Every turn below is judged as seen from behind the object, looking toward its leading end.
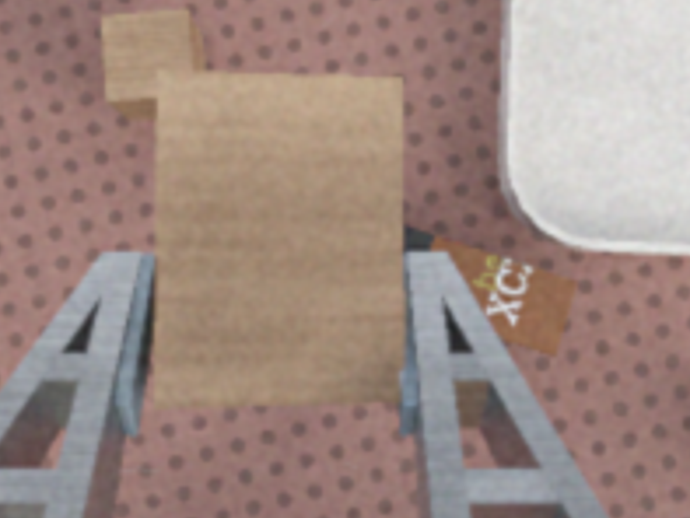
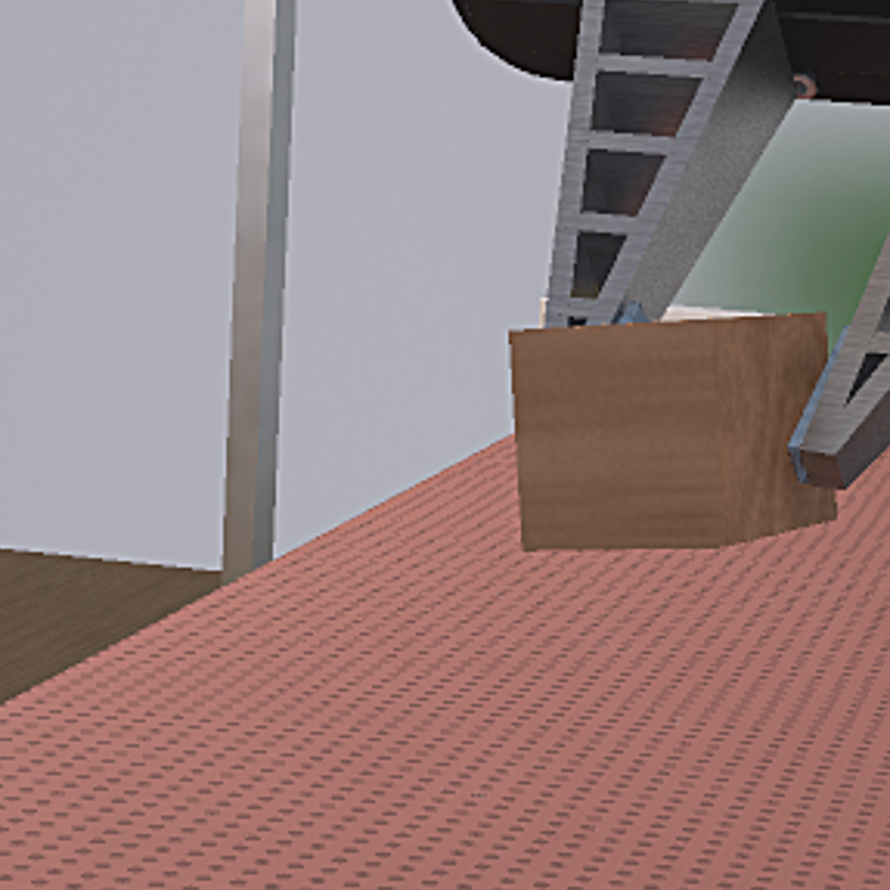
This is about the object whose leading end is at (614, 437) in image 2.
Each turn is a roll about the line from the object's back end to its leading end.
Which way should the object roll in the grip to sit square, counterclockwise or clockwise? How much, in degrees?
9° counterclockwise

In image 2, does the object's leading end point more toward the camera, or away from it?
Toward
